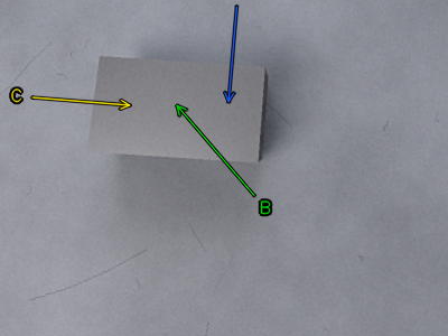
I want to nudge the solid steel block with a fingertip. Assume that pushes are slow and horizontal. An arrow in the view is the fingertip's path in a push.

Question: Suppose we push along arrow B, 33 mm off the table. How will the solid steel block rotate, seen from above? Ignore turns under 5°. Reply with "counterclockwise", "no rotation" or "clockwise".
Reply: counterclockwise
